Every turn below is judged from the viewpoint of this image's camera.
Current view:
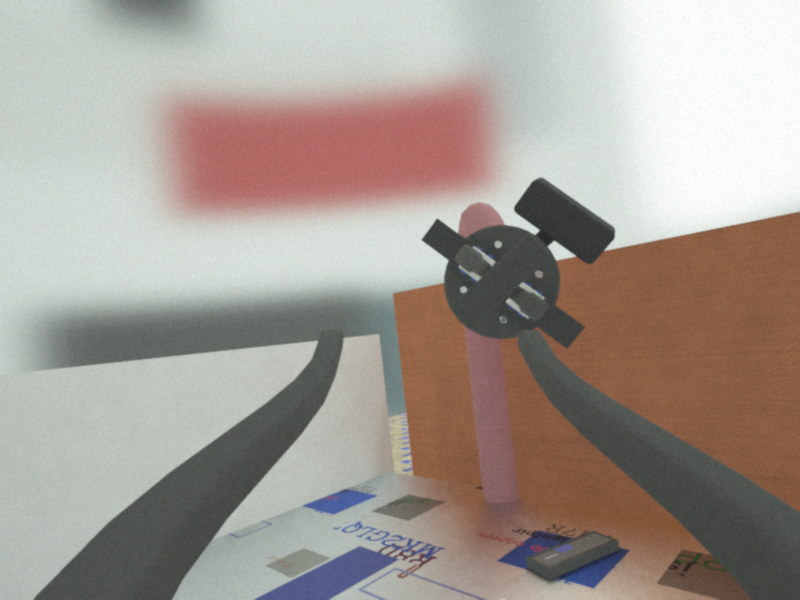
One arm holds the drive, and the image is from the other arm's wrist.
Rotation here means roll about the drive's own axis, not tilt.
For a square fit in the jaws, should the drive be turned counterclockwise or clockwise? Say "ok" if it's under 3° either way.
Counterclockwise

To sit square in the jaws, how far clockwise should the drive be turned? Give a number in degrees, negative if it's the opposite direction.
-10

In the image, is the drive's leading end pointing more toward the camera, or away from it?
Toward
